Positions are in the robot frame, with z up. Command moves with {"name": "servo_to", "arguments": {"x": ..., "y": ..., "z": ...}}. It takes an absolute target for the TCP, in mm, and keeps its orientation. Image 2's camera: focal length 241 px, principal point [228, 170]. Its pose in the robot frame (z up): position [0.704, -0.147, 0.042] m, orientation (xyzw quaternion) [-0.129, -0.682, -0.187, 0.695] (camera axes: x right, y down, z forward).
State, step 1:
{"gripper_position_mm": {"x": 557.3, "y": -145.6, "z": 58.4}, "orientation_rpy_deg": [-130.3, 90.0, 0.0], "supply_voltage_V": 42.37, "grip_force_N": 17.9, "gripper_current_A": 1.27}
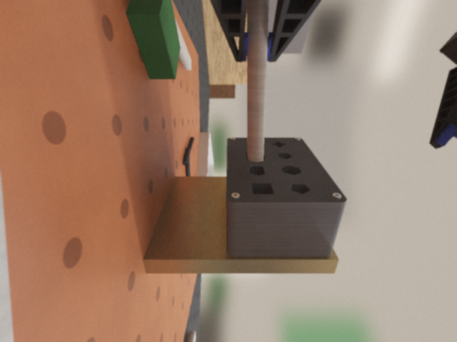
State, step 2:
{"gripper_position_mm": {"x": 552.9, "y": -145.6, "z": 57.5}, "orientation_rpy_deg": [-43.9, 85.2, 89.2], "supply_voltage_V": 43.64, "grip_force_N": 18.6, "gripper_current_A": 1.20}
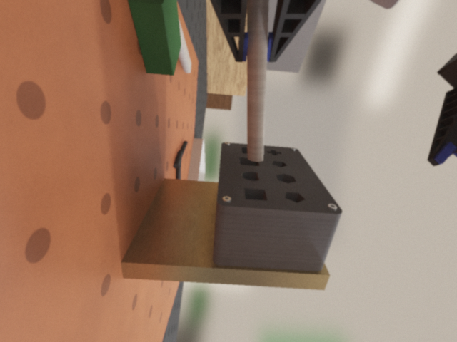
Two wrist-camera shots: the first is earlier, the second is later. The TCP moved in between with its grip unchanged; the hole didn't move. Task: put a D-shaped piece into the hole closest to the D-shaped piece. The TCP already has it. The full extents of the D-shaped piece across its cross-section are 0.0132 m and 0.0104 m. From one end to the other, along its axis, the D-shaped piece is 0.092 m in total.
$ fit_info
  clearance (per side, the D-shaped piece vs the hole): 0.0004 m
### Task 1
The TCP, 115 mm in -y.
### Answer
{"name": "servo_to", "arguments": {"x": 552.9, "y": -260.6, "z": 57.5}}

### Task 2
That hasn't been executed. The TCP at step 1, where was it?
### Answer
{"x": 557.3, "y": -145.6, "z": 58.4}

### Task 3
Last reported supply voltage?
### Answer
43.64 V
